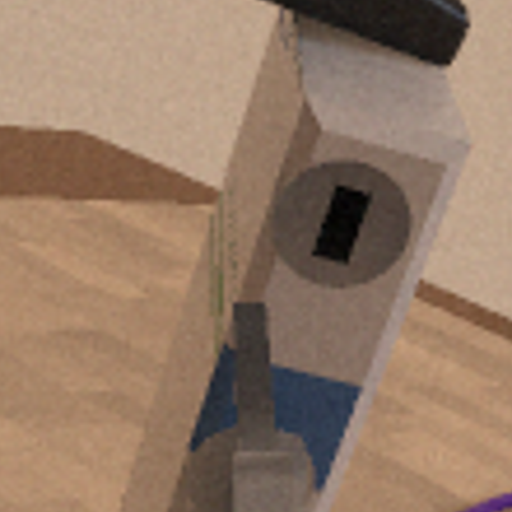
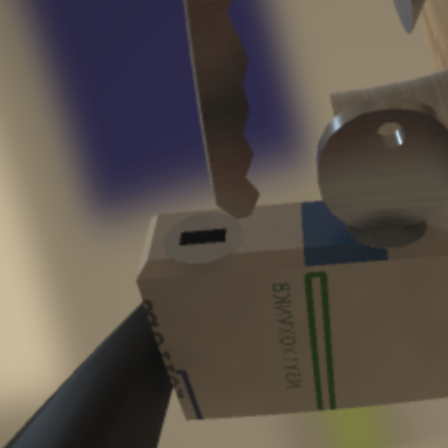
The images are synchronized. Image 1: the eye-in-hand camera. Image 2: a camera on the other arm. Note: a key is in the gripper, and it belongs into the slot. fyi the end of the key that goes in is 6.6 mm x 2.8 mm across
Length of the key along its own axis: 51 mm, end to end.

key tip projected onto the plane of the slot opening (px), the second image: (248, 261)
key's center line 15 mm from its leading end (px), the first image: (254, 409)
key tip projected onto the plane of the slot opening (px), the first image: (246, 277)
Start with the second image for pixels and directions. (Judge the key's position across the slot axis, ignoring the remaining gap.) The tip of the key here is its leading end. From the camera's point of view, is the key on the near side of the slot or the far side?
The near side.
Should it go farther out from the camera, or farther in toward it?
Farther out from the camera, 7.8 mm.
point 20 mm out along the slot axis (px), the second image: (180, 120)
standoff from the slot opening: 8.7 mm
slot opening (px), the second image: (202, 237)
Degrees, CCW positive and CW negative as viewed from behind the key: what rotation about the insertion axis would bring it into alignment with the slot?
-17.5°
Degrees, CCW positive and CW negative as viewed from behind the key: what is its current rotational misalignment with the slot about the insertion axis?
17.5°
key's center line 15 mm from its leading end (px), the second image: (227, 112)
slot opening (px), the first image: (341, 224)
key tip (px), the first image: (249, 321)
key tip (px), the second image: (241, 212)
